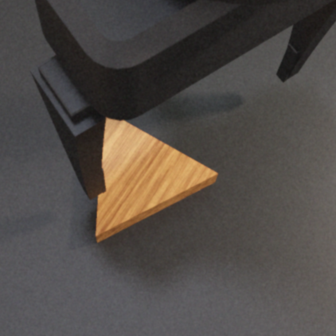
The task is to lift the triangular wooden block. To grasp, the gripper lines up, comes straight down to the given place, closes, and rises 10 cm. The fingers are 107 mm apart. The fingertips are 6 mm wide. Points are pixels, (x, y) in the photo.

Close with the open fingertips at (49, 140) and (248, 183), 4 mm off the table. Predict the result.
It's held firmly, and lifts cleanly.
